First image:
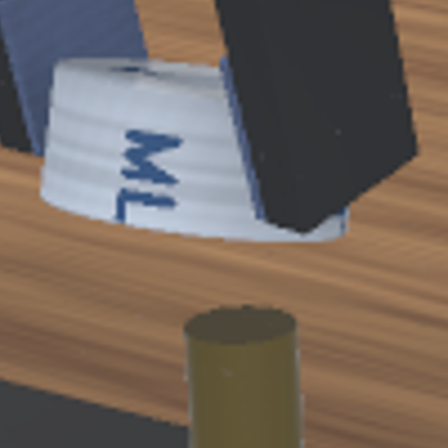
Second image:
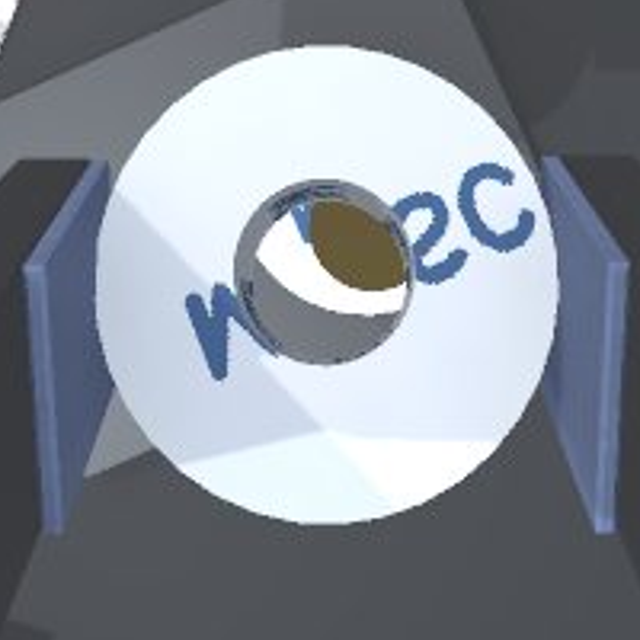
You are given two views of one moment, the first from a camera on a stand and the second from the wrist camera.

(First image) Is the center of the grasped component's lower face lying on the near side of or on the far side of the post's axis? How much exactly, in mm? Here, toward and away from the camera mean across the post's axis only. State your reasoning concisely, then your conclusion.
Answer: Leading end at x=193, y=214, post at x=240, y=324
Gap along the axis ≈ 16.3 mm
Pushed straight on, it lands at x=199, y=322
Its miss has a component of 4.4 px to the far side
Scale that way ≈ 2.36 px/mm
Offset = 4.4 / 2.36 = 1.9 mm
Answer: 1.9 mm to the far side
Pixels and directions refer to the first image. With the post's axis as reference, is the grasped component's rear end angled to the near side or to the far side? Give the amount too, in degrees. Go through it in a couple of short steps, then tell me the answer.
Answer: If it were straight, the grasped component would be seen about 72° from end-on
It's seen about 82° from end-on
Its rear end leans 82 - 72 = 10° to the far side, so its leading end points to the near side
Answer: 10° to the far side
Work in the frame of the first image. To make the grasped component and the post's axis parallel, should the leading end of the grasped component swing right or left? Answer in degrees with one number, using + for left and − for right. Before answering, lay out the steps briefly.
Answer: Leading end at x=193, y=214
10 mm back along its center line: x=201, y=144
If it were straight, that would be at x=189, y=147
The difference has a component of 11.9 px right
At about 7.06 px/mm, that's 11.9 / 7.06 = 1.7 mm
Its rear end leans asin(1.7 / 10) = 10° that way, so its leading end points left
Answer: -10
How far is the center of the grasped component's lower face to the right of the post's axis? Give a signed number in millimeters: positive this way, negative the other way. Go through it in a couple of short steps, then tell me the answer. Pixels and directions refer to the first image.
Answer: Leading end at x=193, y=214, post at x=240, y=324
Gap along the axis ≈ 16.3 mm
Pushed straight on, it lands at x=199, y=322
Its miss has a component of 41.4 px left
Scale that way ≈ 7.01 px/mm
Offset = 41.4 / 7.01 = 5.9 mm
Answer: -5.9
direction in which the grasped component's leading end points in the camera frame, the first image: [-0.11, 0.99, 0.06]
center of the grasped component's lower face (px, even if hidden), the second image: x=328, y=278
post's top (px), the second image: x=372, y=227
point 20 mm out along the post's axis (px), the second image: x=378, y=257
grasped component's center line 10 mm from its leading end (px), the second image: x=326, y=274
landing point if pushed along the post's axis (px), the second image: x=330, y=251
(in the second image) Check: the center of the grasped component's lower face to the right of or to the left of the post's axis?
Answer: left
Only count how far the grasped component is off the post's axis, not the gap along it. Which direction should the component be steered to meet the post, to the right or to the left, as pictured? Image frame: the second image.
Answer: It should be steered to the right.
